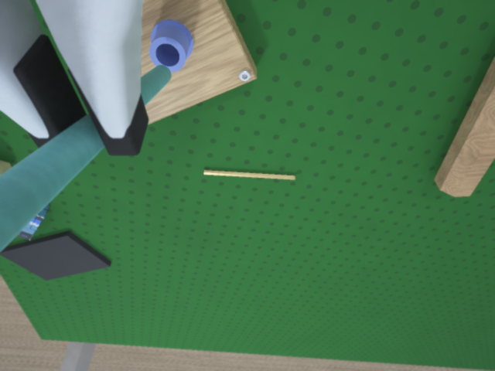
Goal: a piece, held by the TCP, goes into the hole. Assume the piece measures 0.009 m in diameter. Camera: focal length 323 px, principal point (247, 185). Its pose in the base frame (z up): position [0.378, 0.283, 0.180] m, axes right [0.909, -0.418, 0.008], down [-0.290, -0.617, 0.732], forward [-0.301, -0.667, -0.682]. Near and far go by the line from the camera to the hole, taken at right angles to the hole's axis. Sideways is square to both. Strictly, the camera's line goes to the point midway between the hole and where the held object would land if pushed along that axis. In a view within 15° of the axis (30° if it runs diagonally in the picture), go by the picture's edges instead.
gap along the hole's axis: 12 mm
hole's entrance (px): (167, 55)
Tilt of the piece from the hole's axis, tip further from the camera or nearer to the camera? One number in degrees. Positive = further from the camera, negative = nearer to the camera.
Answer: 15.4
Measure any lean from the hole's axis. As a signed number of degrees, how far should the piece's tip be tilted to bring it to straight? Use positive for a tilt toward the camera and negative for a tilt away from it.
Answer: +15.4°
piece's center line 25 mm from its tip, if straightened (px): (152, 103)
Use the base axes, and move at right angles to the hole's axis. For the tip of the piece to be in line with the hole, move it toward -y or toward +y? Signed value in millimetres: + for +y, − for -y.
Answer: 3
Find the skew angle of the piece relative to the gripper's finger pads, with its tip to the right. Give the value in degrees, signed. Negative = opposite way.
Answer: 0.0
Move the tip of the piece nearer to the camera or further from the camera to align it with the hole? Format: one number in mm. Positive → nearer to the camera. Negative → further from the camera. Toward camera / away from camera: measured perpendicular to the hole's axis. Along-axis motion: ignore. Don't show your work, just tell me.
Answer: 4
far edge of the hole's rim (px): (164, 65)
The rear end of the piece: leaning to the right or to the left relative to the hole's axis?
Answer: left
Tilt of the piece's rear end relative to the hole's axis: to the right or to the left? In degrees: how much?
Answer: left, 8.3°
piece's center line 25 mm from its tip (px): (148, 86)
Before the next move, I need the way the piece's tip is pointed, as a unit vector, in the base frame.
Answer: [-0.12, -0.28, -0.95]
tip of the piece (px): (162, 74)
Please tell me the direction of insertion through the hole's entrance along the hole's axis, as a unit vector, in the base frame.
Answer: [0.00, 0.00, -1.00]
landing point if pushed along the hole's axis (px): (166, 62)
